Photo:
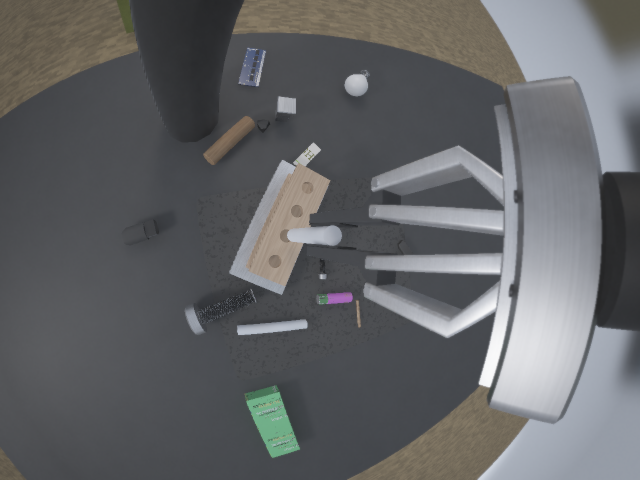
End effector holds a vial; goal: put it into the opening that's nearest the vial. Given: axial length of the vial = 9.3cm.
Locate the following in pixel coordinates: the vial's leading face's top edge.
(293, 229)

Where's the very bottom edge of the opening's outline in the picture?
(286, 242)

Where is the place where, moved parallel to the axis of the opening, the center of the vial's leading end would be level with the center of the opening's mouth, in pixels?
(289, 235)

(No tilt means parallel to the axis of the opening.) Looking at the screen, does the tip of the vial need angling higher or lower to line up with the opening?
Lower

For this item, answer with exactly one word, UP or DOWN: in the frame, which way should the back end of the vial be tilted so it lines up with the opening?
UP

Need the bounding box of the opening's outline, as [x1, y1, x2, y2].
[279, 229, 292, 242]

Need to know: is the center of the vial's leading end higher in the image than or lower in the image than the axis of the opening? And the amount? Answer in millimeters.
Higher, 0.2 mm

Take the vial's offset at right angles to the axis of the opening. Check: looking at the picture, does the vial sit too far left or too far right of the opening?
Too far right

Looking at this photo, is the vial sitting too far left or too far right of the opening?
It's sitting too far right.

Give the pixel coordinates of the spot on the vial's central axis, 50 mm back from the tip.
(310, 235)

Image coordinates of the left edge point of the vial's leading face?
(287, 235)

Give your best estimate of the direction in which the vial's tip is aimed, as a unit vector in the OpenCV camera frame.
[-0.37, -0.02, 0.93]

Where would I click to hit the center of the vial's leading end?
(293, 235)

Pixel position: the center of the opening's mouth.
(286, 235)

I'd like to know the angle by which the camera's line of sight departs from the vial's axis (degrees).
15°

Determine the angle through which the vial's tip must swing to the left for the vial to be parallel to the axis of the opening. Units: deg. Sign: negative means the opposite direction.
0
